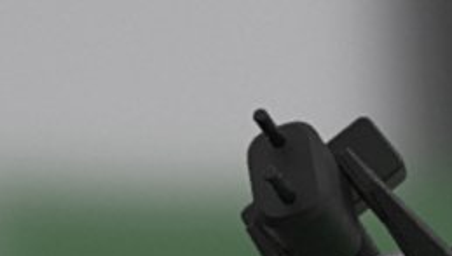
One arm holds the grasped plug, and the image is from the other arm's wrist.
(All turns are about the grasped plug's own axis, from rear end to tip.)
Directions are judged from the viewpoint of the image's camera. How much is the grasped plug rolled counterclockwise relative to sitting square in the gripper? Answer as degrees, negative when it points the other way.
-25
